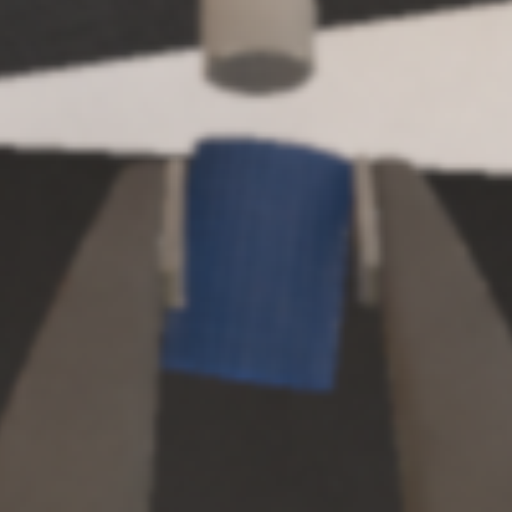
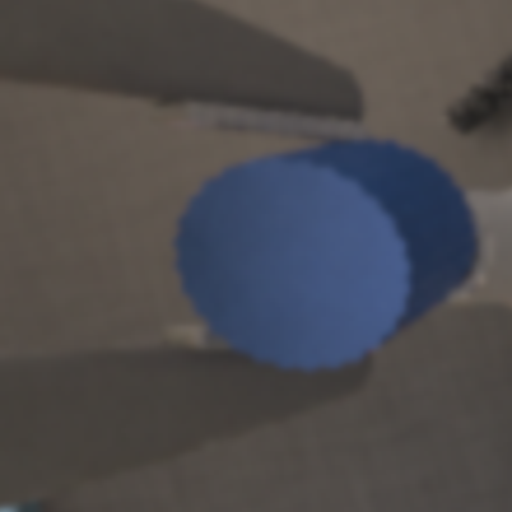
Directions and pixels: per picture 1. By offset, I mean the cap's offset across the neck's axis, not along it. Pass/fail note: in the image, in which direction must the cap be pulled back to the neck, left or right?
Left
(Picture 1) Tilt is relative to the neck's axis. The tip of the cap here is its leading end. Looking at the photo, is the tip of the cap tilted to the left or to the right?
To the right.
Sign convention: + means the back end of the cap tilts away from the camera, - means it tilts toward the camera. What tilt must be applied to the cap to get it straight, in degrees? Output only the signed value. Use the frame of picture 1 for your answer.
-12.2
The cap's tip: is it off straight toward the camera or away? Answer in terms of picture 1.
Toward, by 12.2°.
